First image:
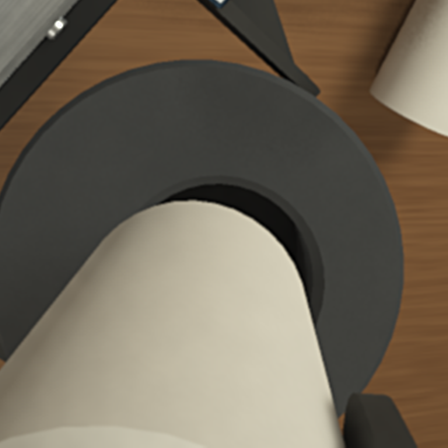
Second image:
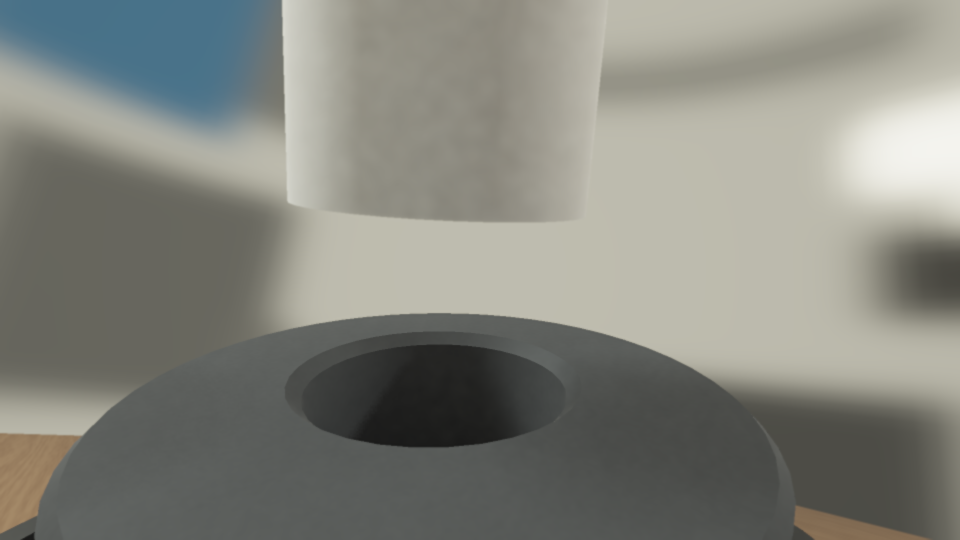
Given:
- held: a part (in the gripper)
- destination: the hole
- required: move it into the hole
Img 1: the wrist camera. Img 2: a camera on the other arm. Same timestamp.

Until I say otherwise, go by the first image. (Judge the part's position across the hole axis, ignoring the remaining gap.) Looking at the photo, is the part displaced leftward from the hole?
Yes
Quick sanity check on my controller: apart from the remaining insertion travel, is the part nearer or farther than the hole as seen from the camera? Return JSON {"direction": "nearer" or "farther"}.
{"direction": "nearer"}
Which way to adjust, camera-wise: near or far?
Far.
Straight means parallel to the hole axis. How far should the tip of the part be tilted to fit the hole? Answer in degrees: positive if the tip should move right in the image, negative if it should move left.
-3°
